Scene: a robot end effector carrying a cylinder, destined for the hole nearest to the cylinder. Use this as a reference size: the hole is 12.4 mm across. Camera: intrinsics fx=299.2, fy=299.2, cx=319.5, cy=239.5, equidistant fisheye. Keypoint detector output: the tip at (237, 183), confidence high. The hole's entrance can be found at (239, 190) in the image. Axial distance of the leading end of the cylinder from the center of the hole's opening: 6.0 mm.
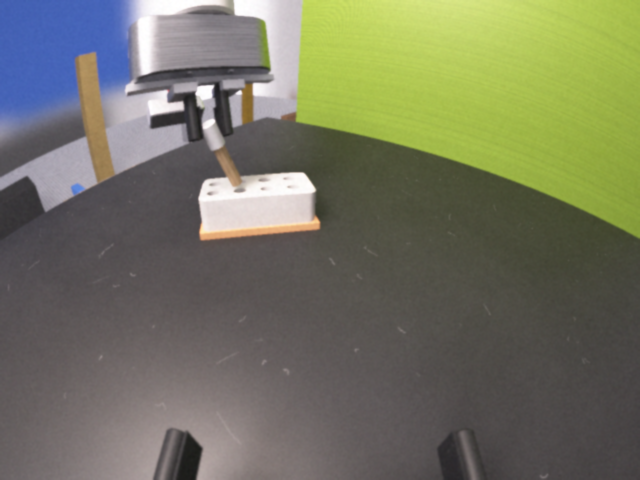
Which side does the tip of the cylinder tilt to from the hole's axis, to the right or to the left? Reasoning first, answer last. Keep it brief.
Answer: Tip at (237, 183)
50 mm back along its center line: (212, 135)
If it were straight, that would be at (234, 126)
The difference has a component of 21.3 px to the left
At about 1.22 px/mm, that's 21.3 / 1.22 = 17.5 mm
Its rear end leans asin(17.5 / 50) = 20° that way, so its tip points to the right
Answer: right
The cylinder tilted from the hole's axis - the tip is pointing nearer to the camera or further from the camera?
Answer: further
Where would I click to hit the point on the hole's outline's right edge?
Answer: (246, 190)
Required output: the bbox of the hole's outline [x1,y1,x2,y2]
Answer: [233, 188, 246, 193]
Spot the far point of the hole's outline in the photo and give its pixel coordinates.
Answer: (239, 188)
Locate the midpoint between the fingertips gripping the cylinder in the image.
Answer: (211, 138)
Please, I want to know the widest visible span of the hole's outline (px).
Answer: 14 px
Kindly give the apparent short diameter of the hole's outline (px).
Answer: 5 px
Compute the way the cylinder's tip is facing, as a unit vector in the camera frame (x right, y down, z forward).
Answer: [0.24, 0.65, 0.72]
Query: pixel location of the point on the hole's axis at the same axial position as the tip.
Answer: (239, 184)
